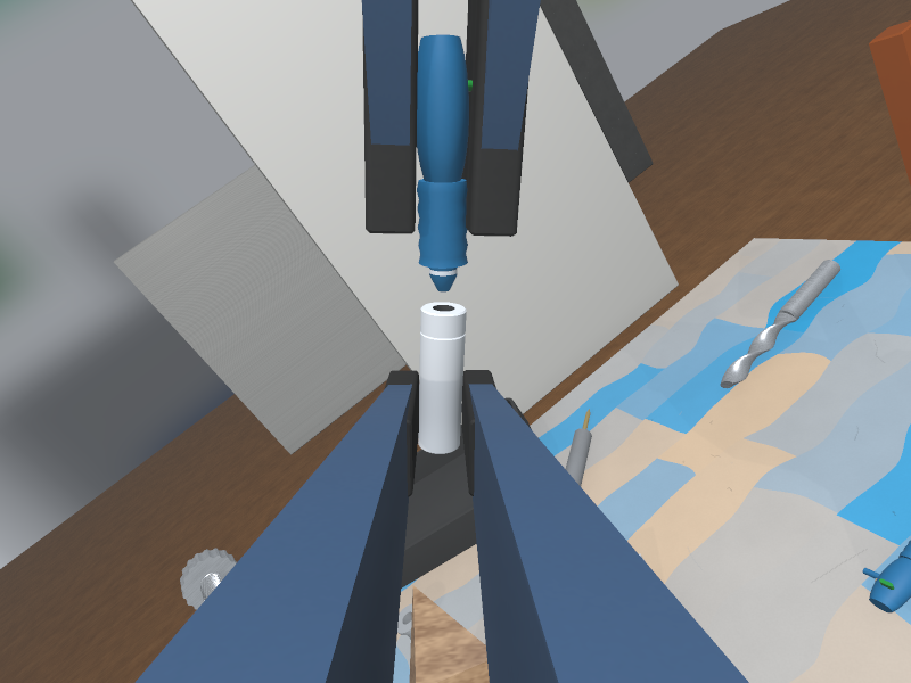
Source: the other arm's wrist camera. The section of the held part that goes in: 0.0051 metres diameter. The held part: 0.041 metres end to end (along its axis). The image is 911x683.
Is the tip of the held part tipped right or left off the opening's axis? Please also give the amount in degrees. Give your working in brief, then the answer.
Tip at (443, 290)
30 mm back along its center line: (441, 115)
If it were straight, that would be at (449, 116)
The difference has a component of 7.9 px left
At about 6.02 px/mm, that's 7.9 / 6.02 = 1.3 mm
Its rear end leans asin(1.3 / 30) = 2° that way, so its tip points right
Answer: Right, 2°
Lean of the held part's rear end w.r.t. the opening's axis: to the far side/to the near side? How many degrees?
Near side, 2°
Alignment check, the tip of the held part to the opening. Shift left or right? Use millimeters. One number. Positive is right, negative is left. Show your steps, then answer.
Tip at (443, 290), opening at (443, 308)
Gap along the axis ≈ 15.0 mm
Pushed straight in, it lands at (441, 364)
Its miss has a component of 0.7 px left
Scale that way ≈ 4.41 px/mm
Offset = 0.7 / 4.41 = 0.2 mm
Answer: 0.2
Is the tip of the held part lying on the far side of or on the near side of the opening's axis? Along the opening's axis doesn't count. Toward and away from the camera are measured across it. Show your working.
Tip at (443, 290), opening at (443, 308)
Gap along the axis ≈ 15.0 mm
Pushed straight in, it lands at (441, 364)
Its miss has a component of 55.4 px to the near side
Scale that way ≈ 1.47 px/mm
Offset = 55.4 / 1.47 = 37.7 mm
Answer: Near side
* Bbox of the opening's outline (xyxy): [432, 304, 454, 311]
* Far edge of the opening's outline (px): (443, 304)
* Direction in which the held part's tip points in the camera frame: [0.00, 0.93, 0.38]
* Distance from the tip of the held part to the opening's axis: 37.7 mm
